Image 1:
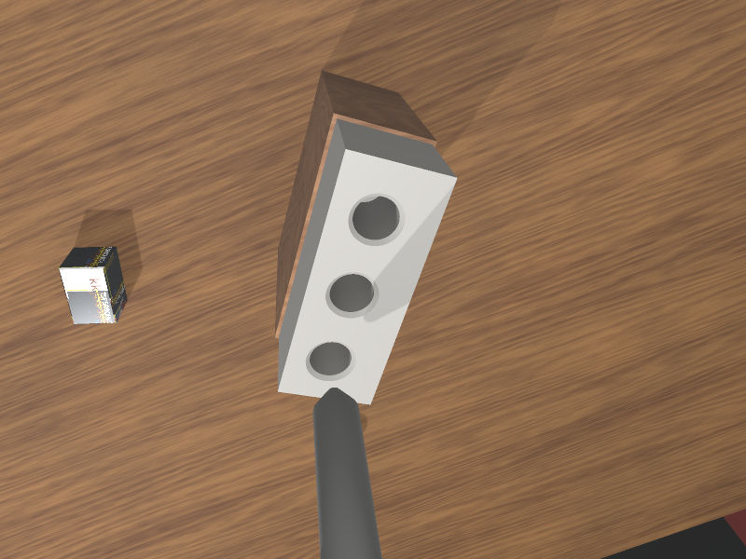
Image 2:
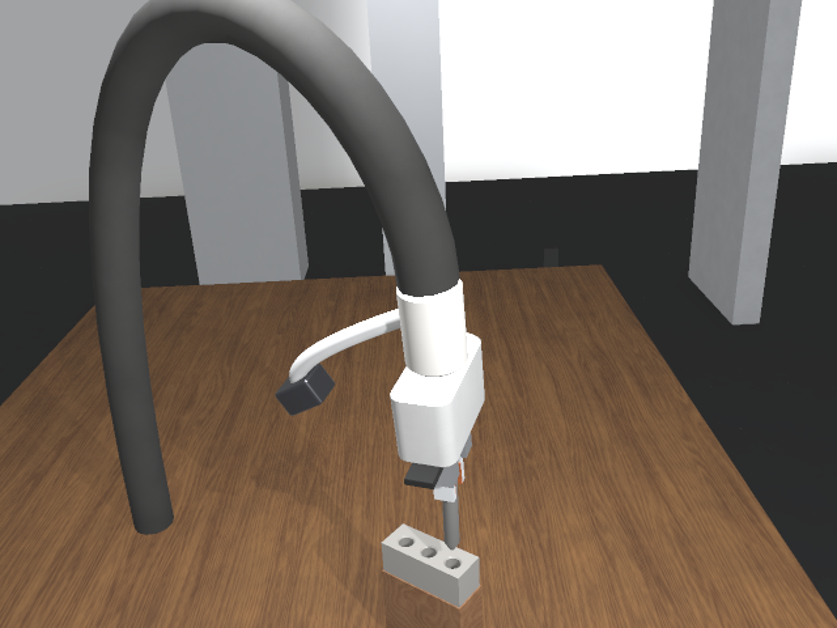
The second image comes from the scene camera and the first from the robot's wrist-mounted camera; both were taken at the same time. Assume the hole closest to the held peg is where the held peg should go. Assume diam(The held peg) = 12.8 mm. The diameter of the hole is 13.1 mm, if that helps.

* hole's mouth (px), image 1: (330, 361)
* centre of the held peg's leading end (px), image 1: (334, 392)
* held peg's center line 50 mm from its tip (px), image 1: (350, 550)
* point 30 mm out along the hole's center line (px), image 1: (338, 432)
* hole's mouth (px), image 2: (452, 562)
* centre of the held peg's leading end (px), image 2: (452, 548)
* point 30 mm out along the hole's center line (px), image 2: (451, 533)
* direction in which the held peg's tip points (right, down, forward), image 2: [0.05, 0.92, 0.40]
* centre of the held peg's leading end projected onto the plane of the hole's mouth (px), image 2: (452, 562)
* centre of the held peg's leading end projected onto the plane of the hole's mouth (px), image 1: (330, 361)
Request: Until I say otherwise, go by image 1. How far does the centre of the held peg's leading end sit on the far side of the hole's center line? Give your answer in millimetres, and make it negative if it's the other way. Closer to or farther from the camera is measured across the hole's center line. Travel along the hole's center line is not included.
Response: 0.0
